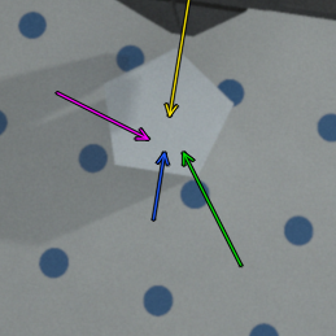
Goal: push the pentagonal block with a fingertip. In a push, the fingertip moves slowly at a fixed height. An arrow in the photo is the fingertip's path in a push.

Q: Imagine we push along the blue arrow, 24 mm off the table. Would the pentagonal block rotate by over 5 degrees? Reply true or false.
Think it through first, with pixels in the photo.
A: The push goes from [153, 219] to [164, 153].
In the photo, it goes mostly up.
The center of mass is at [168, 120].
The push's line passes through the center of mass.
Pushing up, through the center of mass, slides it with almost no turn.
Answer: false
